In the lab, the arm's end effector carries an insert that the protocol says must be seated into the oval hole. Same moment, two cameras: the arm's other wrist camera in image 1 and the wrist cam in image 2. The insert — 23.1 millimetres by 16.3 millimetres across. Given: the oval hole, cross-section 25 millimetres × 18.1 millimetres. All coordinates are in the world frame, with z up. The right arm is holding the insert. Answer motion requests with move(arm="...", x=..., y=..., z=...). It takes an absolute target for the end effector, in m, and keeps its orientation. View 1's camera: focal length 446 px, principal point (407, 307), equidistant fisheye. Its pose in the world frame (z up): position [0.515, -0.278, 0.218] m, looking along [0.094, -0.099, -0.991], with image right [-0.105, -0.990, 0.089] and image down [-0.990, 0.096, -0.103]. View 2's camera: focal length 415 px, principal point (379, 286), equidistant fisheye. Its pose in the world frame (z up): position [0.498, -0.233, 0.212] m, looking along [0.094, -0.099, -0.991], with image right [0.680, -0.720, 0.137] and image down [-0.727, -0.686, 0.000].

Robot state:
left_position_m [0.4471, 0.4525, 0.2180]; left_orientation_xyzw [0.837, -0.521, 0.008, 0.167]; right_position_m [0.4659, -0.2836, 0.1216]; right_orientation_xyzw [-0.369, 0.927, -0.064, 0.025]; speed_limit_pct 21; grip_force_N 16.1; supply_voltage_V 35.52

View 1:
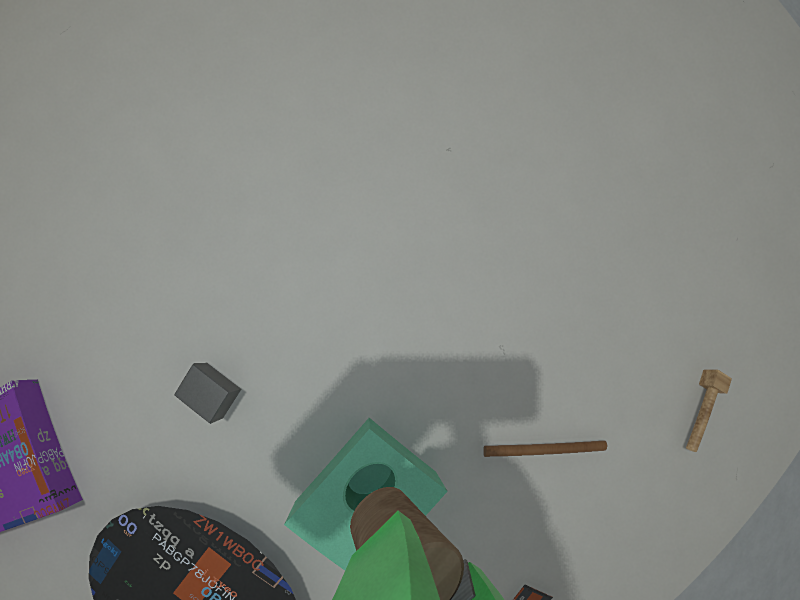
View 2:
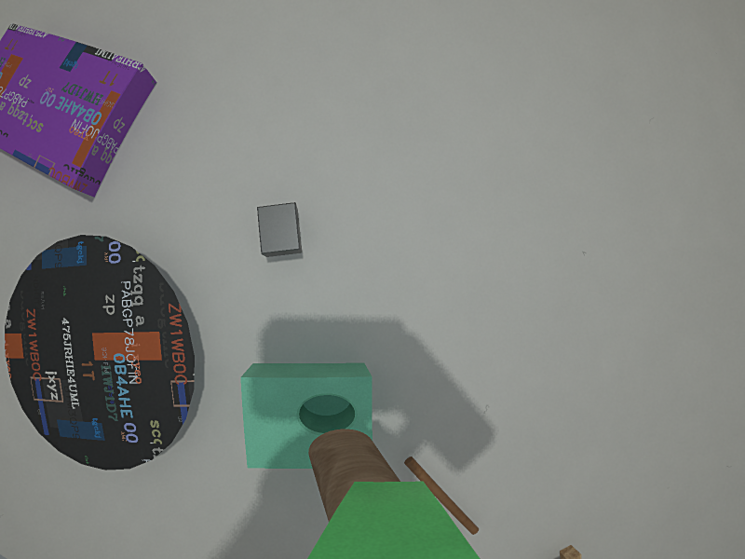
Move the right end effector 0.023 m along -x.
move(arm="right", x=0.4429, y=-0.2836, z=0.1216)
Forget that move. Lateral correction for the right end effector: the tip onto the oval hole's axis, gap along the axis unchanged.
move(arm="right", x=0.4628, y=-0.2807, z=0.1216)
